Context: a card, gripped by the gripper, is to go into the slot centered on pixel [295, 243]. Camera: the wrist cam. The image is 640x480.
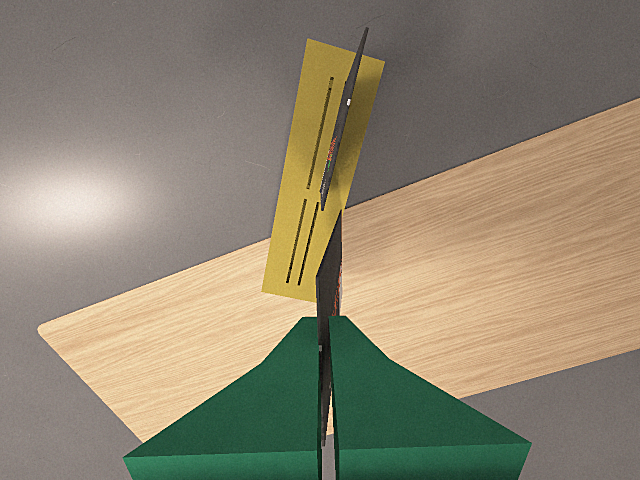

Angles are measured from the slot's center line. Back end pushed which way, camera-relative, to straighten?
Away from the camera.
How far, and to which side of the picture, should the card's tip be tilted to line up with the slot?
9° to the left
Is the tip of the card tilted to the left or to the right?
The tip is tilted to the right.
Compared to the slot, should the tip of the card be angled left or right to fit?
Left.
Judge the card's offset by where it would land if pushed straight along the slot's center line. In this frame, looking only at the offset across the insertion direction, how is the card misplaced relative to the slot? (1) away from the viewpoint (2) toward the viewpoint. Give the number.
1
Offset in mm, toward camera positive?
-5.9 mm
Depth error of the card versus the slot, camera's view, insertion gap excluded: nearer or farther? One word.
farther
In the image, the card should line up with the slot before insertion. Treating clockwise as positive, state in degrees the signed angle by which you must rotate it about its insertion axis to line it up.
+15°
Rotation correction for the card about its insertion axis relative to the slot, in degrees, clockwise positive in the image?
+15
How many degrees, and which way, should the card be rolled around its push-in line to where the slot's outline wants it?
15° clockwise.
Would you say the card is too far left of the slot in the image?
No
